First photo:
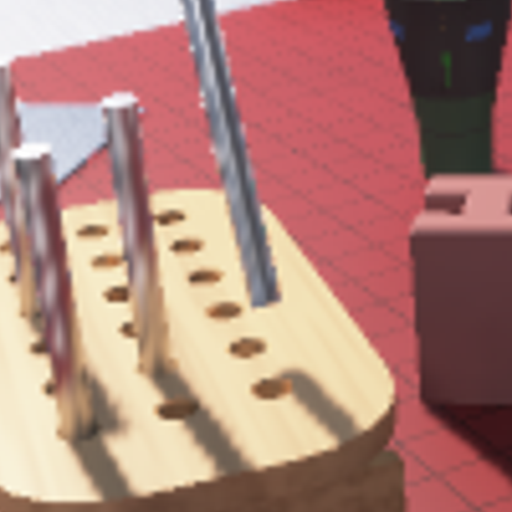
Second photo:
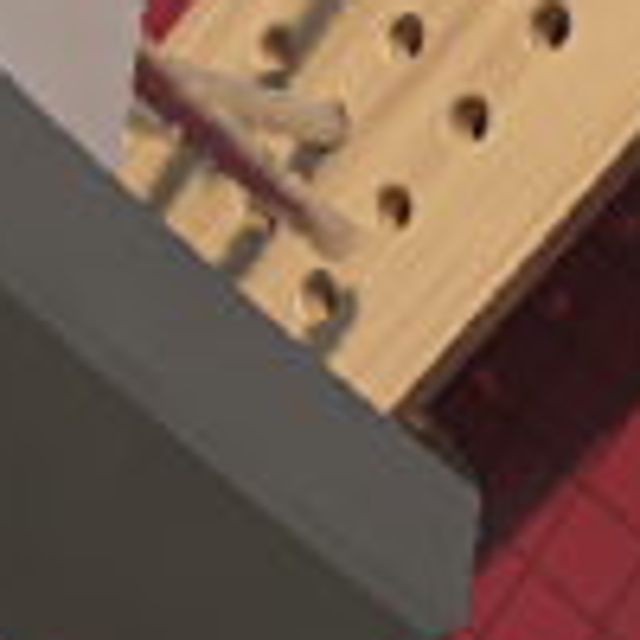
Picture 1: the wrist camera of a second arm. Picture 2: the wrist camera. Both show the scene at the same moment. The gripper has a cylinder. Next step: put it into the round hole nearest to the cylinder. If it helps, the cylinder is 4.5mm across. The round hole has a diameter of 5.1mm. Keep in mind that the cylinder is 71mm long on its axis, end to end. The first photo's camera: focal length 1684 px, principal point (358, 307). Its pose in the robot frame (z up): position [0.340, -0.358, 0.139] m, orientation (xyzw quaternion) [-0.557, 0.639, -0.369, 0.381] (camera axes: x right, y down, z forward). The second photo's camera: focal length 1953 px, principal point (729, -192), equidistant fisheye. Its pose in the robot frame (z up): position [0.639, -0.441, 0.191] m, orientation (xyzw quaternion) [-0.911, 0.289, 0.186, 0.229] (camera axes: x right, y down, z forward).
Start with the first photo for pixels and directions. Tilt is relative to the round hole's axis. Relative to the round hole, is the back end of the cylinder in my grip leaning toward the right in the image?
No

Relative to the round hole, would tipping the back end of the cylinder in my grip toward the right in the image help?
Yes

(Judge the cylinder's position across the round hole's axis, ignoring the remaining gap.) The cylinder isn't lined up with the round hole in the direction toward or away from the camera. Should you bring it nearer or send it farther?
Farther

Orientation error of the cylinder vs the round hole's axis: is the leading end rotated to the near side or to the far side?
Near side
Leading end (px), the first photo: (266, 304)
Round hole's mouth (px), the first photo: (247, 347)
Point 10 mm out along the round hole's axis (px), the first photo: (240, 282)
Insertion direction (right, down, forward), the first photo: [0.07, 0.90, 0.44]
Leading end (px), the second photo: (336, 240)
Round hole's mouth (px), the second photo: (389, 210)
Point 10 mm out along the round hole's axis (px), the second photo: (327, 195)
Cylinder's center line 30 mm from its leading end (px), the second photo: (185, 108)
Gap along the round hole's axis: 0.8 cm
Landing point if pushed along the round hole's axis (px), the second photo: (382, 250)
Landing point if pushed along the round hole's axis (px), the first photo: (271, 353)
